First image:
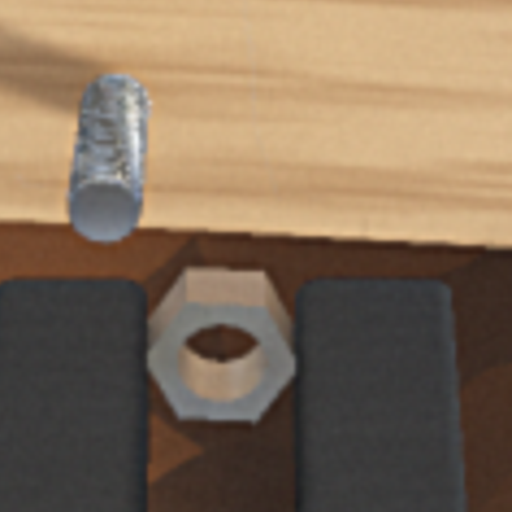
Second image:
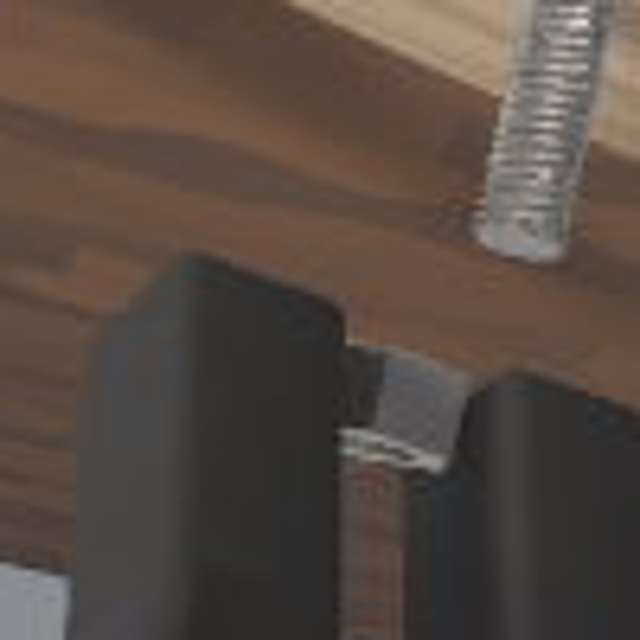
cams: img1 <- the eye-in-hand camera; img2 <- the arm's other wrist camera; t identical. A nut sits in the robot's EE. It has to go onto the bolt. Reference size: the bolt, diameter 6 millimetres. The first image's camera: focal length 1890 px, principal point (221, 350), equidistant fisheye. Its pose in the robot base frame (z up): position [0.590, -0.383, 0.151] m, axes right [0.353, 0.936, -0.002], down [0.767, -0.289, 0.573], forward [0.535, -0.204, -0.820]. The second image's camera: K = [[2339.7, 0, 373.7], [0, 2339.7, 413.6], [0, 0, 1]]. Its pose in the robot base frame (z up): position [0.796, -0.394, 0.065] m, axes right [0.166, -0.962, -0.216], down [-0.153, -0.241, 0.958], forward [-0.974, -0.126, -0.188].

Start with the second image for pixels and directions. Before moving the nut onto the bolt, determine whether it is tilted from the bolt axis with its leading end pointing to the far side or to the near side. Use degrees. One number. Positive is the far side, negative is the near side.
-2.5
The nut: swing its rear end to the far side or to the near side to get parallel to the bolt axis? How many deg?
2.5° to the near side
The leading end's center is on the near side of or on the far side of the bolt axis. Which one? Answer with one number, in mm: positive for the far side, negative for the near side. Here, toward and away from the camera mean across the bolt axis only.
-7.4
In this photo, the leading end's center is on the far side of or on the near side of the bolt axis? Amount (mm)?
7.4 mm to the near side
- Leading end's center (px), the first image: (221, 325)
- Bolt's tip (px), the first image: (103, 211)
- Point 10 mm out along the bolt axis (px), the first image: (96, 282)
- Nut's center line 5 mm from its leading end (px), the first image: (221, 362)
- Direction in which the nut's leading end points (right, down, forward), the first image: [0.00, -0.53, 0.85]
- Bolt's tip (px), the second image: (518, 244)
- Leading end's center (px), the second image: (386, 361)
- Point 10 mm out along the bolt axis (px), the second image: (485, 398)
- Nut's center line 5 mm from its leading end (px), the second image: (365, 443)
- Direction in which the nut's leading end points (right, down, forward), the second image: [0.24, -0.96, 0.14]
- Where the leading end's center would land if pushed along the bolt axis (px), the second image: (424, 189)
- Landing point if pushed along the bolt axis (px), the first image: (221, 248)
